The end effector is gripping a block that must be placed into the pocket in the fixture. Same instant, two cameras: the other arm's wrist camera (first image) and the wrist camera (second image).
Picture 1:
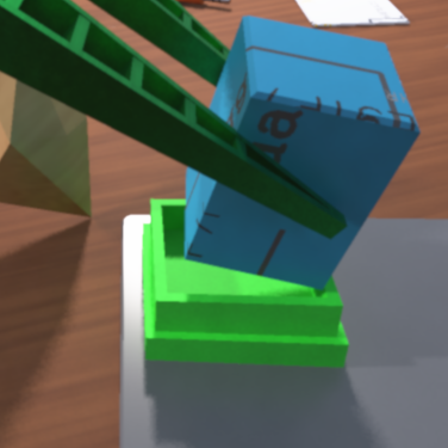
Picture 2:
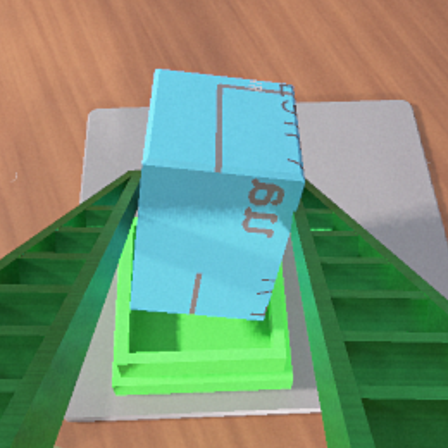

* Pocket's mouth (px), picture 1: (236, 246)
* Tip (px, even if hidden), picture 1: (247, 229)
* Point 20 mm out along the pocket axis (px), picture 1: (243, 173)
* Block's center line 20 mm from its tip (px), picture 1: (279, 163)
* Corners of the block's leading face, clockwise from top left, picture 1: (188, 177), (301, 201), (315, 288), (187, 260)
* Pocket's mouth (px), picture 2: (200, 283)
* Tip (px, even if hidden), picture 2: (198, 265)
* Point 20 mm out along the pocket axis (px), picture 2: (197, 242)
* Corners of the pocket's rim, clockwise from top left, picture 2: (133, 225), (263, 221), (274, 347), (127, 353)
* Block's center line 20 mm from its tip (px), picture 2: (209, 206)
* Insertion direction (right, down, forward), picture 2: [0.00, 0.59, 0.81]
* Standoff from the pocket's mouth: 5.0 mm
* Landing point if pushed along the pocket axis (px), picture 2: (199, 274)
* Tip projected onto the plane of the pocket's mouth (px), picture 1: (245, 246)

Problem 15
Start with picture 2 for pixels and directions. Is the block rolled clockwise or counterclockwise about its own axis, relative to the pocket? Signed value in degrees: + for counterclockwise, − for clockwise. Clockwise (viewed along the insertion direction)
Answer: -3

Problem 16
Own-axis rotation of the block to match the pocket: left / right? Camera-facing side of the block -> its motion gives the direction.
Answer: Right

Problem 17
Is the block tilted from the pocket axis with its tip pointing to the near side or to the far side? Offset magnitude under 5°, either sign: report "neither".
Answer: Near side

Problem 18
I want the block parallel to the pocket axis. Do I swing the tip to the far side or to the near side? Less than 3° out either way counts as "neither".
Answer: Far side

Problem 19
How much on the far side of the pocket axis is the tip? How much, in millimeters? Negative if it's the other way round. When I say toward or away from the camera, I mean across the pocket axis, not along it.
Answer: 2.2

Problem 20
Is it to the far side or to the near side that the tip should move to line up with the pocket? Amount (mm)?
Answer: 2.2 mm to the near side

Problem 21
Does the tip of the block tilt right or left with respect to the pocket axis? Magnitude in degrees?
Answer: 9° left

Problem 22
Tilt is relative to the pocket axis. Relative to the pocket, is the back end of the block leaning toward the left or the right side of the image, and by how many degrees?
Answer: Toward the right side, 9 degrees

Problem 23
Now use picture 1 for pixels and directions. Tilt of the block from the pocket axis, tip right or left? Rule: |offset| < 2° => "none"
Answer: Left

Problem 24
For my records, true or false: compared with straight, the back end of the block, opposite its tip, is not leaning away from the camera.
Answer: True
